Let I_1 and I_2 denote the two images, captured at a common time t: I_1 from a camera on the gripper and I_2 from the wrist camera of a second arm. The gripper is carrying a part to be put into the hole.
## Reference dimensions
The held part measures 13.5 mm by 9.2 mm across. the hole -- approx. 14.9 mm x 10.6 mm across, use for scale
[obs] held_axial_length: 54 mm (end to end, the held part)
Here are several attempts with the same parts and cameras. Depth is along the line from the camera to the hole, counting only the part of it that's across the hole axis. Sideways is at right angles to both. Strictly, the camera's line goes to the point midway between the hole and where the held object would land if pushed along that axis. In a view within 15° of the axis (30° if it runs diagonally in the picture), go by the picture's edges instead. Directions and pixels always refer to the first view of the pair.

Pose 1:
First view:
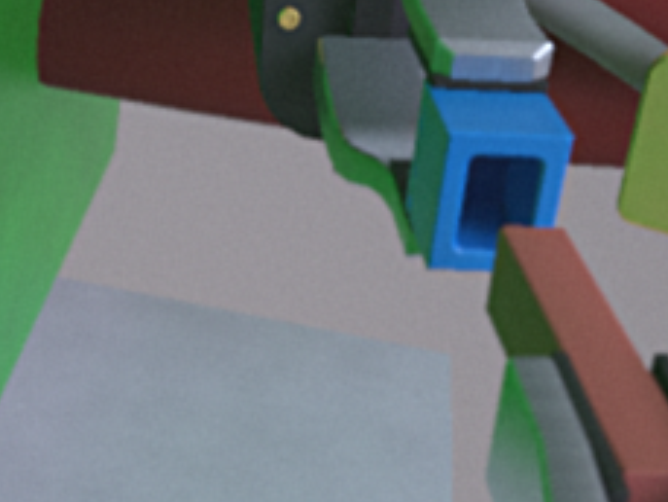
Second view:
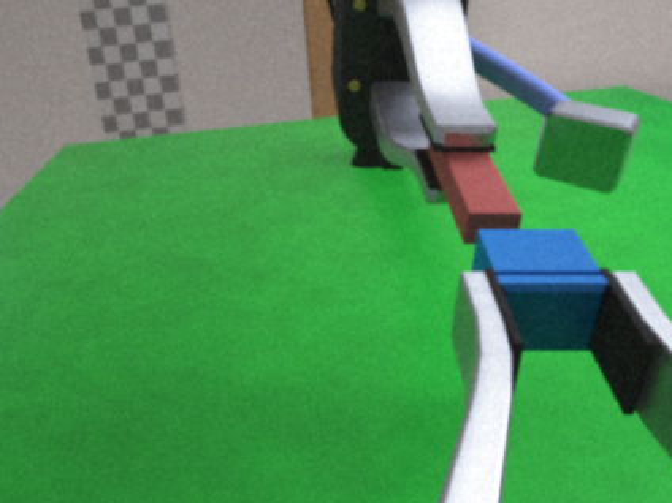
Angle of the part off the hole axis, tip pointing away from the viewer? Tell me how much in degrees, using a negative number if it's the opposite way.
-2.6

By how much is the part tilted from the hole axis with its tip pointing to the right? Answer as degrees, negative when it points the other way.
-0.8

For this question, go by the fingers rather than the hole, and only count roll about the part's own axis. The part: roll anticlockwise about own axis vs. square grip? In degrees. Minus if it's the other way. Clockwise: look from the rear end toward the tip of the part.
0.0

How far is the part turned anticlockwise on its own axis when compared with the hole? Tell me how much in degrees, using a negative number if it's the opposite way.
1.3

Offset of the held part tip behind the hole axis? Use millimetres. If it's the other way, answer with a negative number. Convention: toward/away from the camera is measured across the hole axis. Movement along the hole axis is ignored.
4.1
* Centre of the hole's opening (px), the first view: (498, 205)
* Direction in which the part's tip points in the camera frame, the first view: [-0.03, -0.54, 0.84]

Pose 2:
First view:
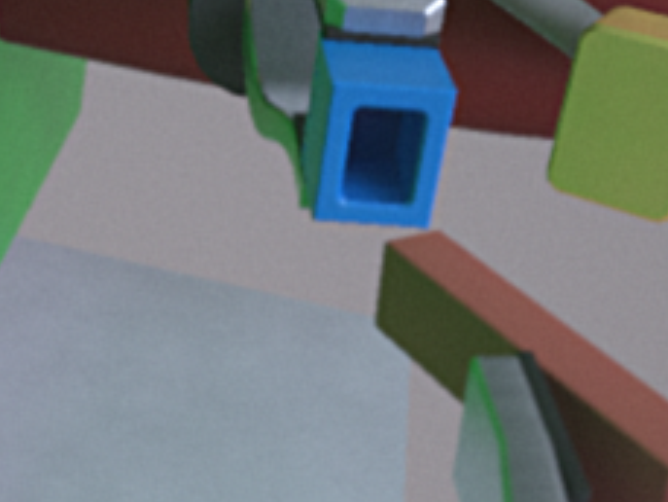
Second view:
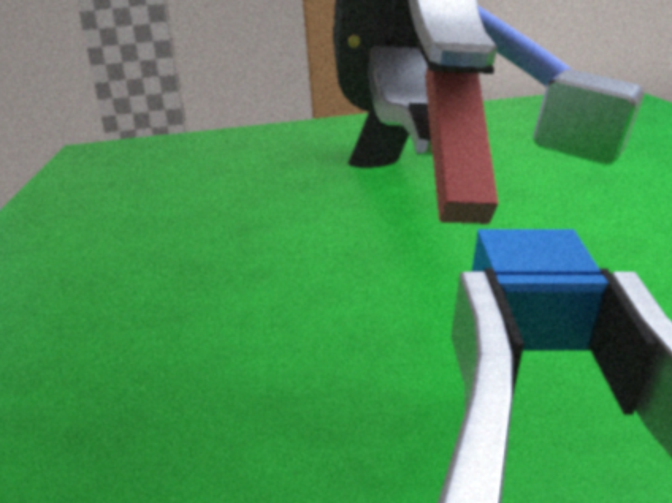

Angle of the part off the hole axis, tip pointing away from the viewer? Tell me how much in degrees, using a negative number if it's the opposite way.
-10.2

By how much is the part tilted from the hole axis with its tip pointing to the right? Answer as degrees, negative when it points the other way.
-23.9

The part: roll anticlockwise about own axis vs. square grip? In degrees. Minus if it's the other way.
-0.1

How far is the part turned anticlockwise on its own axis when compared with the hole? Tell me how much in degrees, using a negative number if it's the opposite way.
3.1

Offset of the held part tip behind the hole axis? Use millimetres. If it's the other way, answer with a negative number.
8.6
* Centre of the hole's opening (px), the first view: (382, 158)
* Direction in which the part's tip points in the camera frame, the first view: [-0.43, -0.49, 0.76]

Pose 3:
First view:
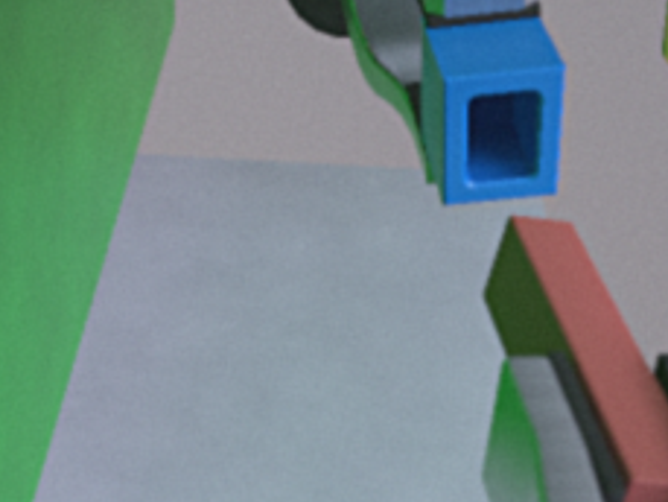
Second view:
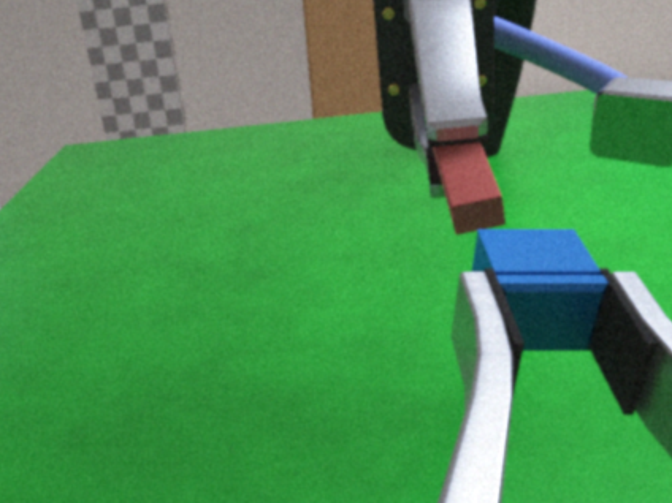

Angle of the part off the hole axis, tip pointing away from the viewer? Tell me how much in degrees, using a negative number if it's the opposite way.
1.2

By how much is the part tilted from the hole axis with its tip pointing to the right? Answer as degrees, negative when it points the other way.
-2.1

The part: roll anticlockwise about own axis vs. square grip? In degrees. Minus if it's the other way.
-7.3

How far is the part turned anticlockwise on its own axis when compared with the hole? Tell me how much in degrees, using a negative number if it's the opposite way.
-15.2

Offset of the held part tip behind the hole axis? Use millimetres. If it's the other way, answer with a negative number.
3.3
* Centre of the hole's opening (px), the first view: (502, 139)
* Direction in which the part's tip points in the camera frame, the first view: [-0.03, -0.58, 0.82]

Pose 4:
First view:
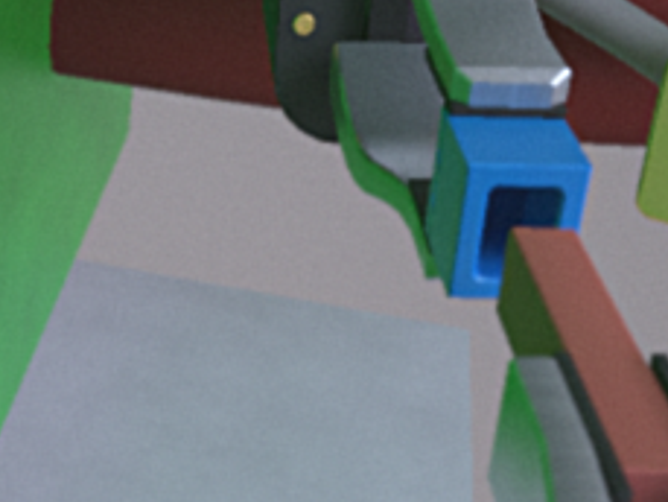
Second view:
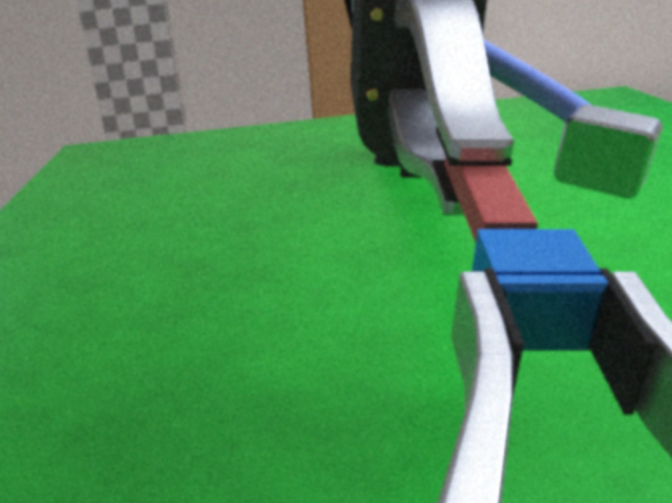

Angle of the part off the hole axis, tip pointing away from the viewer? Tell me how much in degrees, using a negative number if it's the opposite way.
0.0

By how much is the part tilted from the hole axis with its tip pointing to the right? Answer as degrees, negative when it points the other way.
0.0

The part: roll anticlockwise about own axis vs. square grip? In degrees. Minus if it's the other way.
0.0

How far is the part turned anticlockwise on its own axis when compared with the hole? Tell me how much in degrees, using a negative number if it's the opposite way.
0.0

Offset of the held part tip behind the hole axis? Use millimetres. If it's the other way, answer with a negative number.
0.0
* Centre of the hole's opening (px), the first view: (518, 235)
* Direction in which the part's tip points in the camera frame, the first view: [0.01, -0.53, 0.85]

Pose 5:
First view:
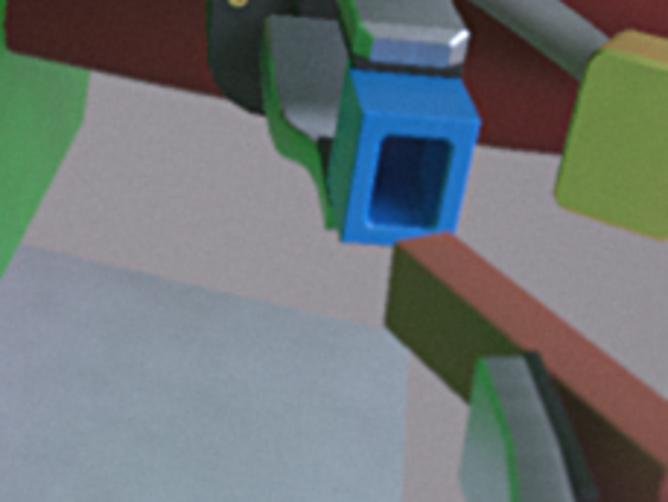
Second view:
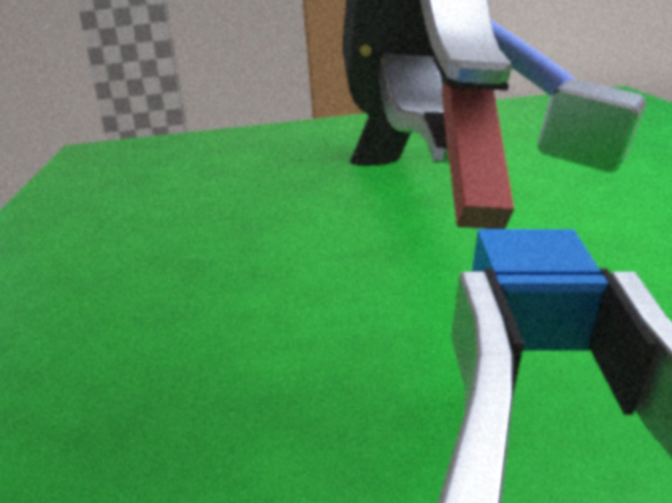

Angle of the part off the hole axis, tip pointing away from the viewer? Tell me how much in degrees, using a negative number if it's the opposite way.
-9.2

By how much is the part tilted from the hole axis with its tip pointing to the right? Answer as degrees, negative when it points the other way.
-21.6

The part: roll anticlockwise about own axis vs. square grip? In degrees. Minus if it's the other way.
0.0

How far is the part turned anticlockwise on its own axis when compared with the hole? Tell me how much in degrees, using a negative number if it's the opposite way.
3.7

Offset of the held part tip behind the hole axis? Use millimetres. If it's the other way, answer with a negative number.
1.3
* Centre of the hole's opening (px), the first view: (408, 184)
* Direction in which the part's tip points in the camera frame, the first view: [-0.39, -0.49, 0.78]

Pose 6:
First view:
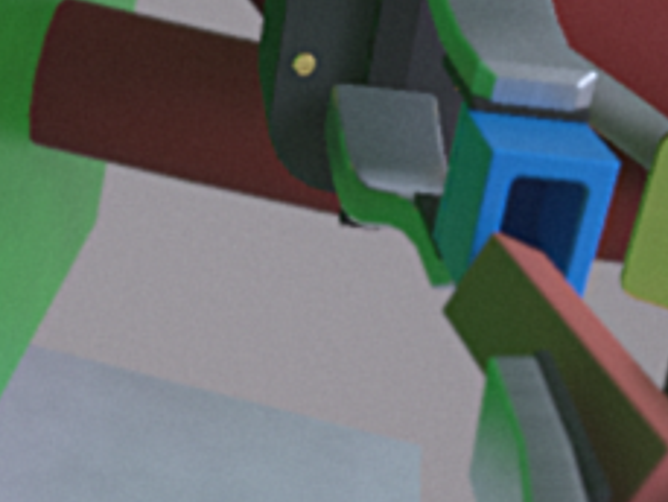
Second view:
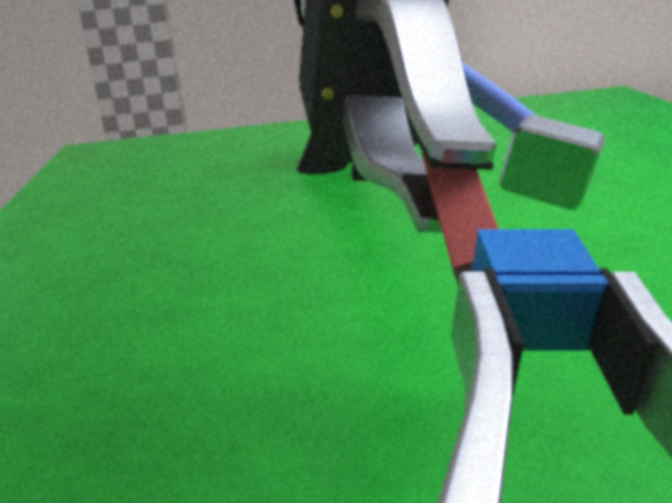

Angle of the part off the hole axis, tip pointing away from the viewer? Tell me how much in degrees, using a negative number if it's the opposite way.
-6.1

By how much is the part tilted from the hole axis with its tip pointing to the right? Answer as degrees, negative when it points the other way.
-5.7

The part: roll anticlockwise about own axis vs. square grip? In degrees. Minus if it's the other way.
-25.9

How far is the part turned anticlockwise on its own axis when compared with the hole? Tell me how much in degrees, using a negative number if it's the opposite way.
-20.8

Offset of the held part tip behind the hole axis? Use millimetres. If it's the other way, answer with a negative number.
1.9
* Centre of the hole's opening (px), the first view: (537, 231)
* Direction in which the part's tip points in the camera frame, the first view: [-0.13, -0.48, 0.87]
